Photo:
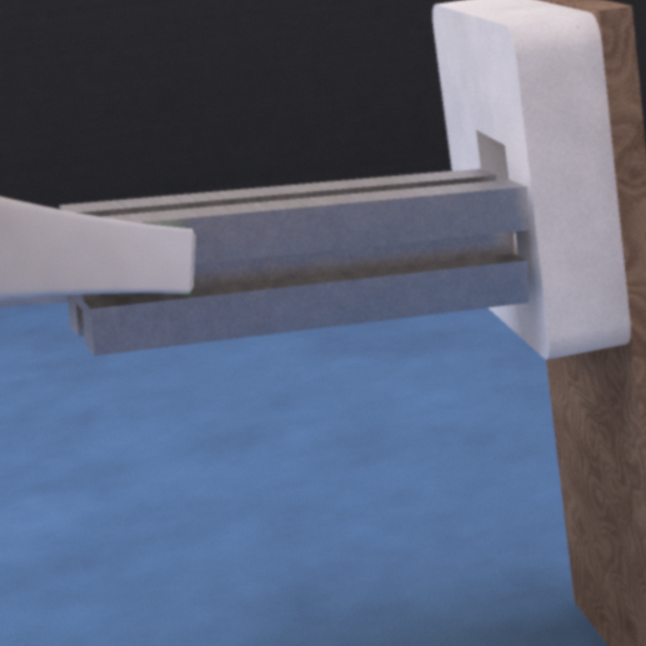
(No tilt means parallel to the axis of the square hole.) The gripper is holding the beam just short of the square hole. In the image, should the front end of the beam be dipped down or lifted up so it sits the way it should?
up

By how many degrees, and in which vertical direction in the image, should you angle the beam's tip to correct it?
4° up

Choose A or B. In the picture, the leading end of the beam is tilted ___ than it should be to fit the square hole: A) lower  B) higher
A

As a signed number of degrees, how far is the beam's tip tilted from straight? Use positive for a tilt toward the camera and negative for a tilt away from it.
-10°

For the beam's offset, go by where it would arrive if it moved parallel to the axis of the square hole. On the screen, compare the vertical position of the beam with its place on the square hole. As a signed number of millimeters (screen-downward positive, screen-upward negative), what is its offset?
+11.0 mm

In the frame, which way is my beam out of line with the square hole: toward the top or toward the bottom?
bottom

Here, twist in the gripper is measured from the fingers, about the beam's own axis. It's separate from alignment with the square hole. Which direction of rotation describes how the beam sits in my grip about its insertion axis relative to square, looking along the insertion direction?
Clockwise

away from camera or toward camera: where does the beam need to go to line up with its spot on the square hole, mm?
away from camera, 16.8 mm

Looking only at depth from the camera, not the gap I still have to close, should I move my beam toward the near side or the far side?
Toward the far side.
